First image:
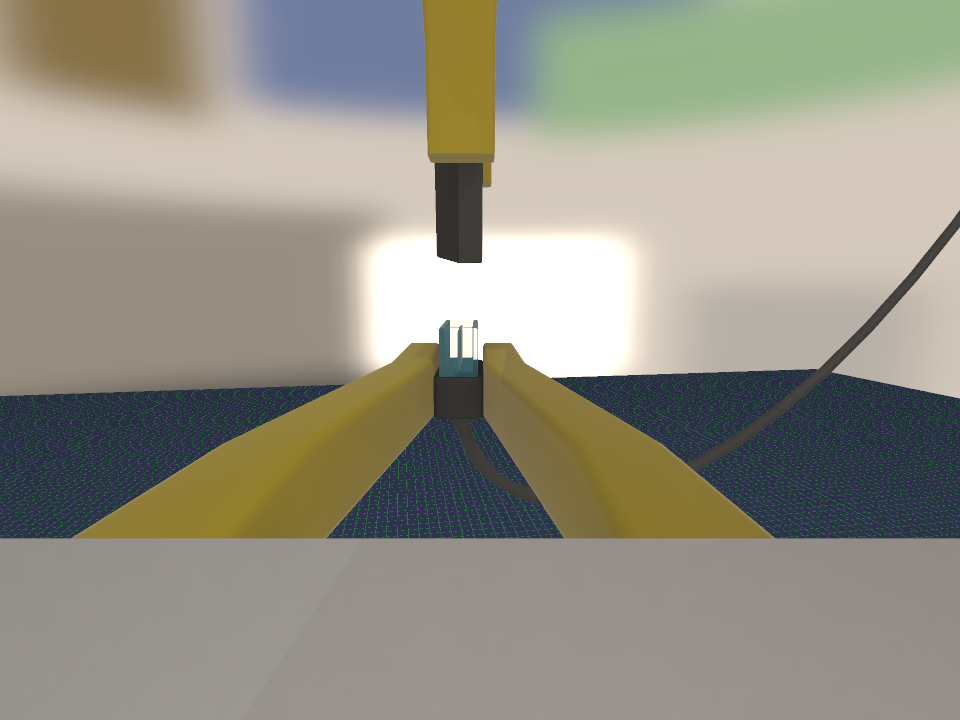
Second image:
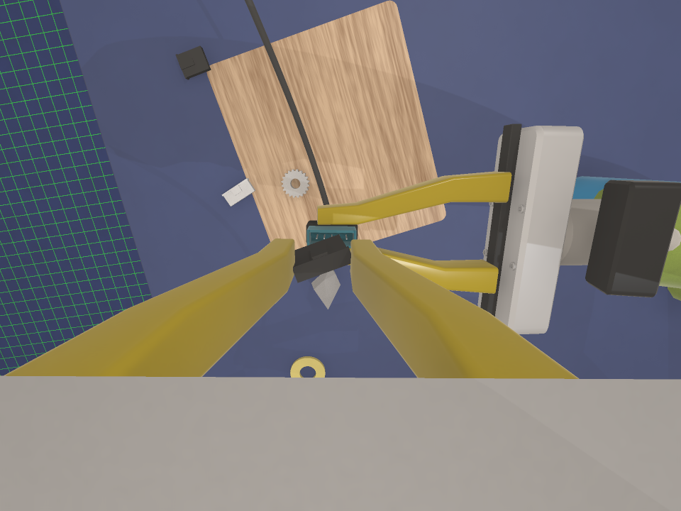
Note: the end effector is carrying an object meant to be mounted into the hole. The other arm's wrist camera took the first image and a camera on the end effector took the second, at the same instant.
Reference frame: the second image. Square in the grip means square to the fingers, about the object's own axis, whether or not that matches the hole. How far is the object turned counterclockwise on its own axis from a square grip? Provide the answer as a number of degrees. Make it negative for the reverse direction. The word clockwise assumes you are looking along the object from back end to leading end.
+19
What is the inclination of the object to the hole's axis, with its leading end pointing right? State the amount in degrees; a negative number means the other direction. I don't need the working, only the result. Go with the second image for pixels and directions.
-7
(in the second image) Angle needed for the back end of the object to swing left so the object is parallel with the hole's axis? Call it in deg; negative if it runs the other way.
+7
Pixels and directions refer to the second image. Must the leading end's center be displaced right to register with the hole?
Yes
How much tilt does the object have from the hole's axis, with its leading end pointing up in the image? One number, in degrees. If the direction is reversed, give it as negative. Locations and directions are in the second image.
0
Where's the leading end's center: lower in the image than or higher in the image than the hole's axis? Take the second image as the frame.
Lower
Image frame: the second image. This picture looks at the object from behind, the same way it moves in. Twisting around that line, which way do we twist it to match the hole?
Clockwise.
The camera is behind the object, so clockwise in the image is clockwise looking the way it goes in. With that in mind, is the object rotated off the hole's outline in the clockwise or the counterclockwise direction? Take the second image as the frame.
It's rotated off in the counterclockwise direction.
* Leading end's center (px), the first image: (458, 259)
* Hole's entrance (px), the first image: (460, 323)
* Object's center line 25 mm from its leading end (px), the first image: (457, 169)
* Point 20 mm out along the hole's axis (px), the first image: (459, 252)
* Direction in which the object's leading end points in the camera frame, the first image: [0.00, 0.96, 0.28]
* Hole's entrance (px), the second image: (331, 239)
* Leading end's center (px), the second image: (318, 248)
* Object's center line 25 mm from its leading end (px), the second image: (322, 261)
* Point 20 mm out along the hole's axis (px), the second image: (331, 247)
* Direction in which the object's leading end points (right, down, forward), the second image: [-0.13, -0.26, 0.96]
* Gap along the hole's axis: 18.1 mm
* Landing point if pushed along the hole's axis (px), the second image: (320, 240)
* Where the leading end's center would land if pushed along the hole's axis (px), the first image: (458, 321)
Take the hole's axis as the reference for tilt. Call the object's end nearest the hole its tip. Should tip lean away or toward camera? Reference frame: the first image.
toward
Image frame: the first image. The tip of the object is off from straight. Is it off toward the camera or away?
away
